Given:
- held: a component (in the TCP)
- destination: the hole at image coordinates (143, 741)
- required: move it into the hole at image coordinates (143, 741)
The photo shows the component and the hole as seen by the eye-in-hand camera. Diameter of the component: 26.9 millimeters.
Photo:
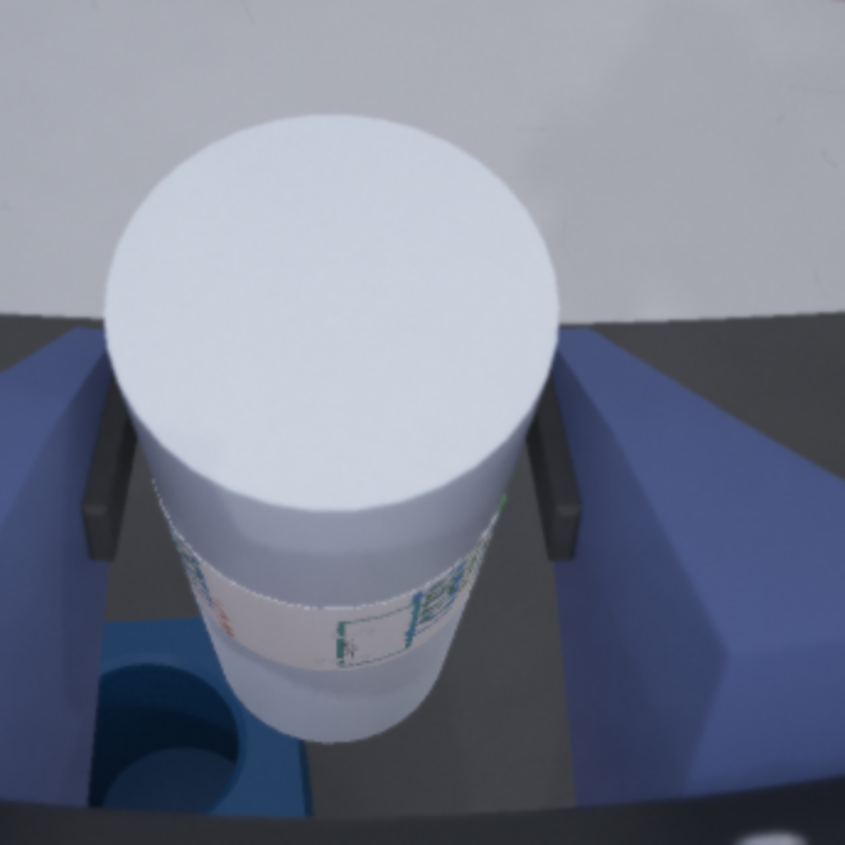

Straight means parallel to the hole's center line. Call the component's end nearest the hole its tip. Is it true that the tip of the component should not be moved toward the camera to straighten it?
No
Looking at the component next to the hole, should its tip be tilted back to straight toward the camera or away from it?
Its tip should be tilted back toward the camera.
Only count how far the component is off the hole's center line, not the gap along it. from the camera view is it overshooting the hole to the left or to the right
to the right
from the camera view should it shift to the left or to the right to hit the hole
to the left
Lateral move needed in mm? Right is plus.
-28 mm
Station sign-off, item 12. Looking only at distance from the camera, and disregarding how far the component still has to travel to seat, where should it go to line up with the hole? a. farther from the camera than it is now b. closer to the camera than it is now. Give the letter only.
a
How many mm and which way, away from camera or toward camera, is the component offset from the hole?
10 mm toward the camera.
